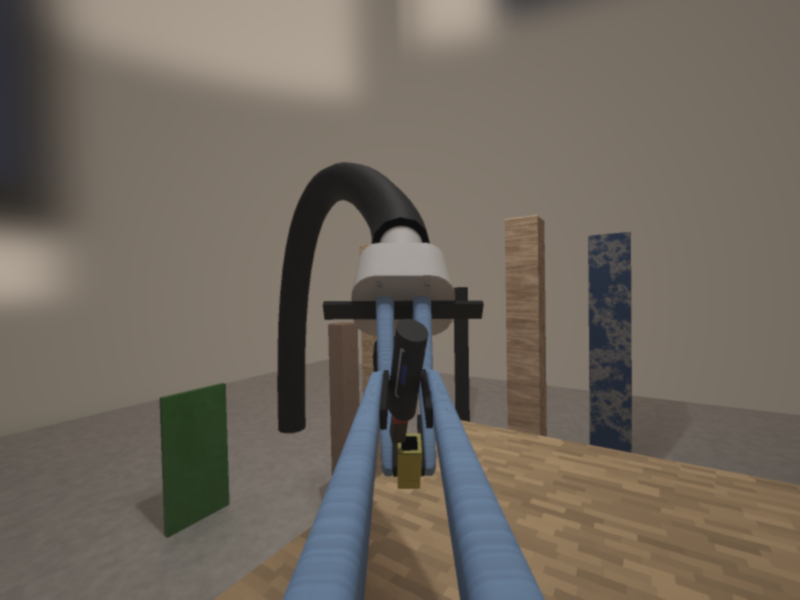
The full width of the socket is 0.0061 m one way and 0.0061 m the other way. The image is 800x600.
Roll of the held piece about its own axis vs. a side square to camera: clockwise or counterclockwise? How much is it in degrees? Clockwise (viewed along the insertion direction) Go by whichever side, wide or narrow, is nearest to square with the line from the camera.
Counterclockwise, 18 deg
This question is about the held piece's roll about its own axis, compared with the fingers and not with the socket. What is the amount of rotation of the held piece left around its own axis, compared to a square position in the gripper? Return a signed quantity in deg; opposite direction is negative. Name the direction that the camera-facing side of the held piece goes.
-12
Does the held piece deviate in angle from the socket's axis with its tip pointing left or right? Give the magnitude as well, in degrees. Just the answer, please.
Left, 6 deg
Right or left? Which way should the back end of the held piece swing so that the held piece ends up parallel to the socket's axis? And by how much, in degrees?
Left, 6 deg
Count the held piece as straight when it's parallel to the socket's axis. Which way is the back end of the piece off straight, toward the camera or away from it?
Away from the camera, by 7°.
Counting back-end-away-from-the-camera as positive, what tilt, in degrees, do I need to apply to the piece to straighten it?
-7 degrees
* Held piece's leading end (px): (396,439)
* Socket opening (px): (409,443)
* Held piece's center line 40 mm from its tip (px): (408,352)
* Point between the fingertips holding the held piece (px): (405,377)
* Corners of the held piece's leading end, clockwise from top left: (390,435), (400,435), (402,442), (392,443)
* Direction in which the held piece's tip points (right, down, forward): [-0.11, 0.90, 0.43]
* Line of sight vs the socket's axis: 36 deg
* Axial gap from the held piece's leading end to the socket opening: 3.2 mm
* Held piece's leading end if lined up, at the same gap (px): (409,438)
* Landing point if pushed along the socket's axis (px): (396,444)
